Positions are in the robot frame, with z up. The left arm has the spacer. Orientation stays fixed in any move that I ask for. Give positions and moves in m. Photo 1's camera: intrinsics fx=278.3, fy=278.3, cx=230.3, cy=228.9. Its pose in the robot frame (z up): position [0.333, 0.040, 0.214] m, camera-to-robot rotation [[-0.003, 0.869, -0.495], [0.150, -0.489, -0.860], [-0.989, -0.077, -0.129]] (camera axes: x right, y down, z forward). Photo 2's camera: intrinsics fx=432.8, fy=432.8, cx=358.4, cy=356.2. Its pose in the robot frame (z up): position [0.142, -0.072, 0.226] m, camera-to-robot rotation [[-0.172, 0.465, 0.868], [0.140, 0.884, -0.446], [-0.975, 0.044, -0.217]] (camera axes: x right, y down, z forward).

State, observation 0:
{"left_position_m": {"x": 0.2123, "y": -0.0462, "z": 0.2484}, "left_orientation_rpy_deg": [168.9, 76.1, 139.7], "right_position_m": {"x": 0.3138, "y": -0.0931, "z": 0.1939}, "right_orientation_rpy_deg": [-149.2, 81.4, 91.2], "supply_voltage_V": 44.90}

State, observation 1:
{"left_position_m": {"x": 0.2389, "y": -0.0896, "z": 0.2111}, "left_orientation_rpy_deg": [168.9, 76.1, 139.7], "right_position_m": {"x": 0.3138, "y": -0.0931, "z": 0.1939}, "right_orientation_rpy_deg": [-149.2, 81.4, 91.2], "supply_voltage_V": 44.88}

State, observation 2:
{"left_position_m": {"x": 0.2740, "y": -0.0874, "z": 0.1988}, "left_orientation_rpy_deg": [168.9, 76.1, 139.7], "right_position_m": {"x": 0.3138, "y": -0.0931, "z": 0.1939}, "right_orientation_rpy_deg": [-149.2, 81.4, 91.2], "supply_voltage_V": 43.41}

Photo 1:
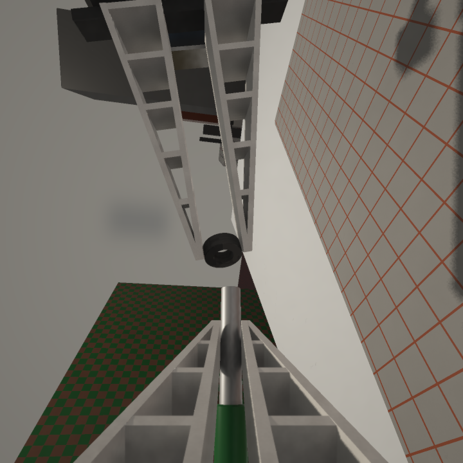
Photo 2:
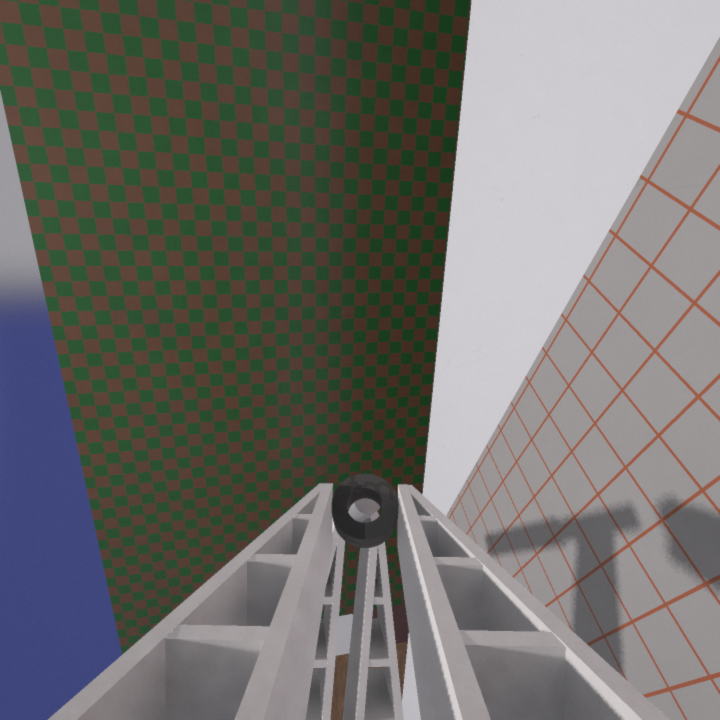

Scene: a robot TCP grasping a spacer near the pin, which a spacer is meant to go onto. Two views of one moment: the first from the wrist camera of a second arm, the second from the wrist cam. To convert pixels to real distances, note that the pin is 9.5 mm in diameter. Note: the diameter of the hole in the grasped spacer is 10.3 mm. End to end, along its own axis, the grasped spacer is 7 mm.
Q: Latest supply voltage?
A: 43.41 V
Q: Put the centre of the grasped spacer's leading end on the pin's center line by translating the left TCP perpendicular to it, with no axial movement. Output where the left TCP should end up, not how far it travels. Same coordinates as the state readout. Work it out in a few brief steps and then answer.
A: Now at {"x": 0.2740, "y": -0.0874, "z": 0.1988}
Move by {"x": 0.0000, "y": -0.0064, "z": -0.0046}
x: 0.2740 + 0.0000 = 0.2740
y: -0.0874 - 0.0064 = -0.0938
z: 0.1988 - 0.0046 = 0.1942
So: {"x": 0.2740, "y": -0.0938, "z": 0.1942}
